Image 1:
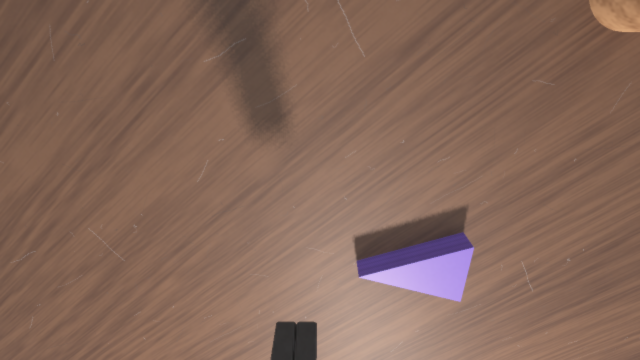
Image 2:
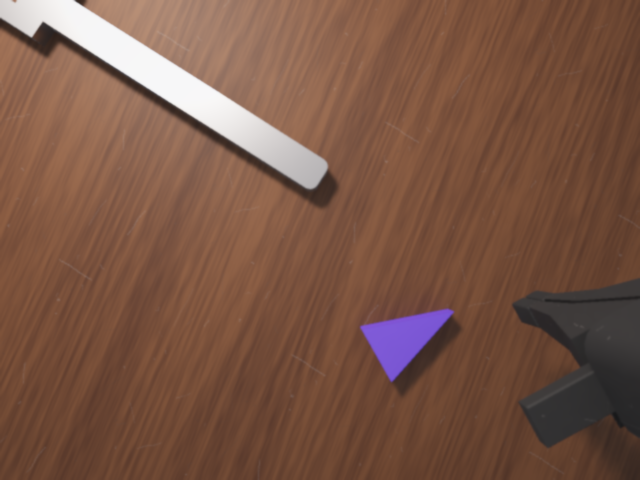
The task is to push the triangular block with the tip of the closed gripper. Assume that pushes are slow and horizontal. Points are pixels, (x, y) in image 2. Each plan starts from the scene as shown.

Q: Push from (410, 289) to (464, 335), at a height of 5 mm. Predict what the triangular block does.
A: It slides, and turns clockwise by about 35° (seen from above).

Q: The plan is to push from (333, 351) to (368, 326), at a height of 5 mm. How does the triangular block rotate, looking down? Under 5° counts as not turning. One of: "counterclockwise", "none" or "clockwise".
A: clockwise

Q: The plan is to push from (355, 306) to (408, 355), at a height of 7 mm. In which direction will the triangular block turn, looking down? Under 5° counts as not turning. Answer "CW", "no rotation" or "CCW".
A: CCW

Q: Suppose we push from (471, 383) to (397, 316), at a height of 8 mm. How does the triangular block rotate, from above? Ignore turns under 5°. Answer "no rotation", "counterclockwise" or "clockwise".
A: counterclockwise

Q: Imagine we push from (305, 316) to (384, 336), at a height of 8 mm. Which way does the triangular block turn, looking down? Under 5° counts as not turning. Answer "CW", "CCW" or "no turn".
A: no turn

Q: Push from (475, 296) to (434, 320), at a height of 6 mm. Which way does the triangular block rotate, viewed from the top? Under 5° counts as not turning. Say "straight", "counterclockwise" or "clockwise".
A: straight
